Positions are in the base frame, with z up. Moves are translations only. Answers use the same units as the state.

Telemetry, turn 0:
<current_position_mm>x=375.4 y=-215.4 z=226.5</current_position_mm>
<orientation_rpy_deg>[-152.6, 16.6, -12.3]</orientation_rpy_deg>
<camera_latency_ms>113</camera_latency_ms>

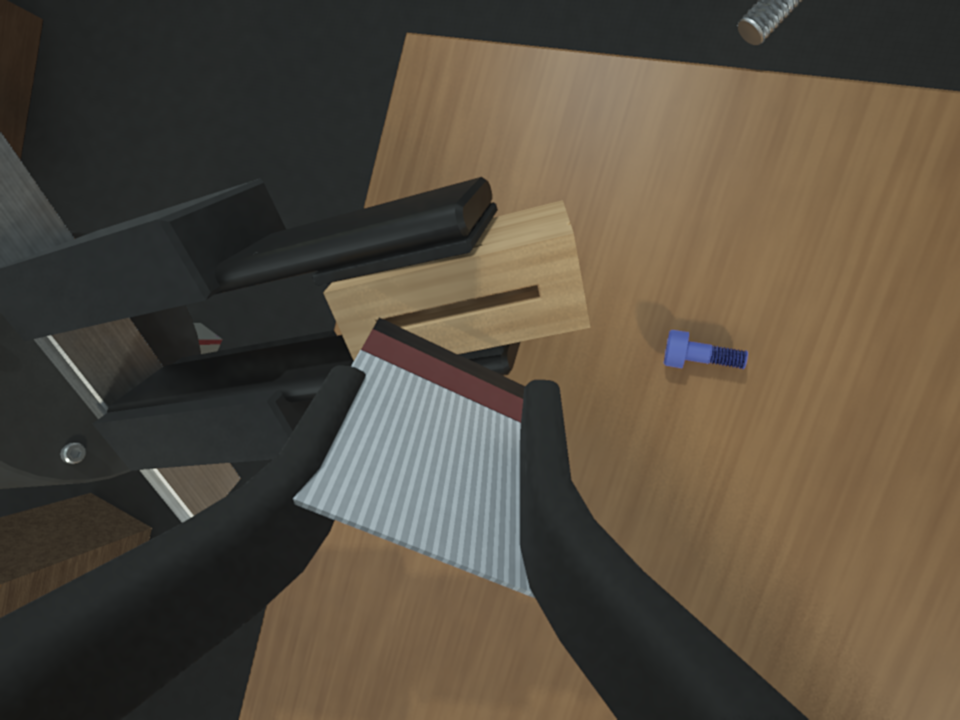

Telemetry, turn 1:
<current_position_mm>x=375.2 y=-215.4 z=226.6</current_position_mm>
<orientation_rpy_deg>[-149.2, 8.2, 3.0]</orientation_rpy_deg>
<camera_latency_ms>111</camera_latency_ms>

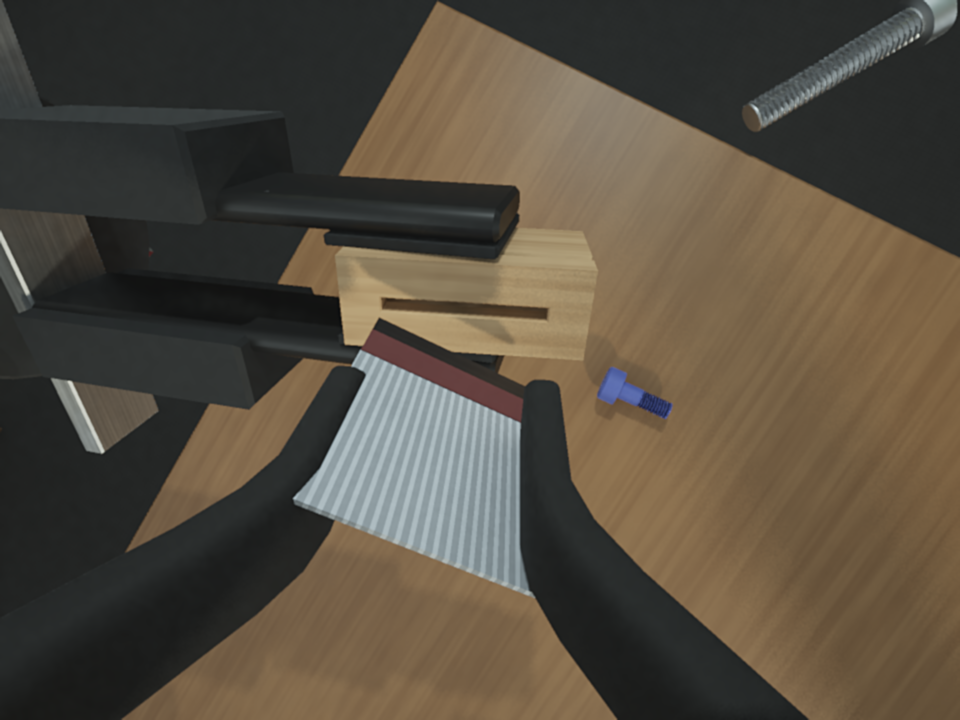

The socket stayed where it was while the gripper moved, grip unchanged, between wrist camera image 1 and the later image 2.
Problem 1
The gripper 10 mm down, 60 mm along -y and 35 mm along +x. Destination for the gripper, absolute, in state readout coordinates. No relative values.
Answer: x=410.2 y=-275.4 z=216.6
